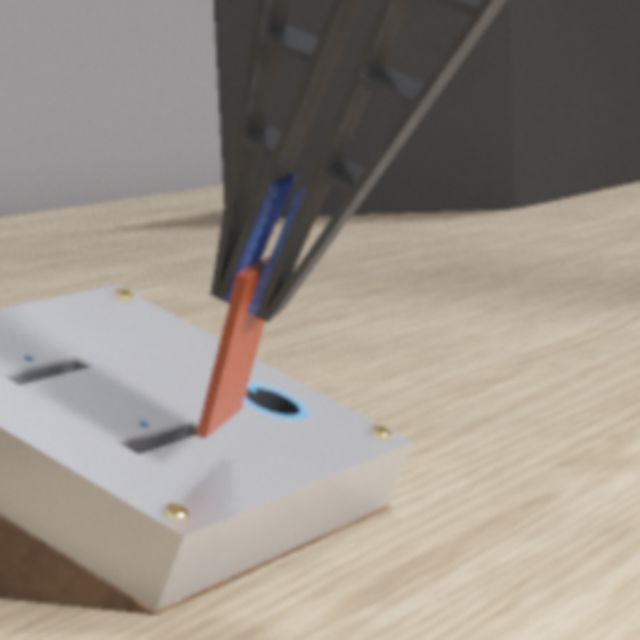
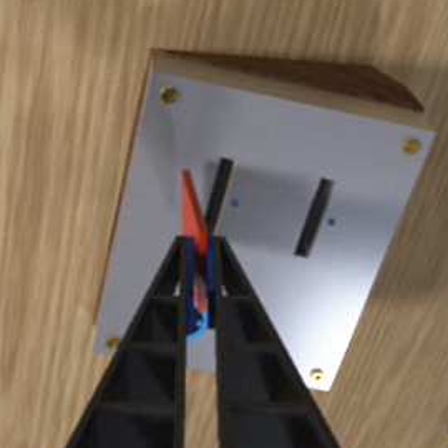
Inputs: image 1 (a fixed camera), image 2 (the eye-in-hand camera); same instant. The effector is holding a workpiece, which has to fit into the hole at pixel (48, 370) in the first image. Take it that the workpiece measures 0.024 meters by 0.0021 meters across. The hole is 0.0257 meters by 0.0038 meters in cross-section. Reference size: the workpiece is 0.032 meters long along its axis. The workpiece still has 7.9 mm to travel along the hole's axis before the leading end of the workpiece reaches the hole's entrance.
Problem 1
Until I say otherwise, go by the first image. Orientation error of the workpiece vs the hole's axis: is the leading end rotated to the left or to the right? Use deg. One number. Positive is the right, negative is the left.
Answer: 5
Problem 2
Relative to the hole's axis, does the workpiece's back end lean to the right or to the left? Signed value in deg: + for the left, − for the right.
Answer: 5
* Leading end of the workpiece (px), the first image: (219, 423)
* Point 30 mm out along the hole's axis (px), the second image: (334, 274)
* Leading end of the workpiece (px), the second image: (185, 208)
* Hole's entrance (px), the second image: (314, 218)
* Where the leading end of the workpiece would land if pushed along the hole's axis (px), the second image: (184, 195)
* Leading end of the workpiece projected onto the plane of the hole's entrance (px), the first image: (205, 458)
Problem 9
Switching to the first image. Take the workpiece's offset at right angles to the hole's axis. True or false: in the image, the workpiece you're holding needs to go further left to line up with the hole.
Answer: True
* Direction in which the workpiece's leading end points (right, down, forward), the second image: [-0.14, -0.53, 0.83]
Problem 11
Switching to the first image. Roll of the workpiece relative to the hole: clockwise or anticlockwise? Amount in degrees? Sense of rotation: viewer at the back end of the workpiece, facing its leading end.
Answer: Anticlockwise, 13°
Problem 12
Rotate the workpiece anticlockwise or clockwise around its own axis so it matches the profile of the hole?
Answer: Clockwise
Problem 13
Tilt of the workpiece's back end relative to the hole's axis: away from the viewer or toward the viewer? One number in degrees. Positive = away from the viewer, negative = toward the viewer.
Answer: 3
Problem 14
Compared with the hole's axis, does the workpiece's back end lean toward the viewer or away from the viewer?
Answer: Away
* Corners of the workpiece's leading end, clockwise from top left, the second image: (181, 169), (189, 169), (188, 244), (181, 244)
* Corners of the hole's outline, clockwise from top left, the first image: (4, 375), (76, 357), (90, 365), (19, 384)
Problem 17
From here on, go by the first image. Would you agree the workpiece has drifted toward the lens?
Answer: Yes
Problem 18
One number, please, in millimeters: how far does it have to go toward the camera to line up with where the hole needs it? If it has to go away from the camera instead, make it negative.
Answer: -17.3 mm
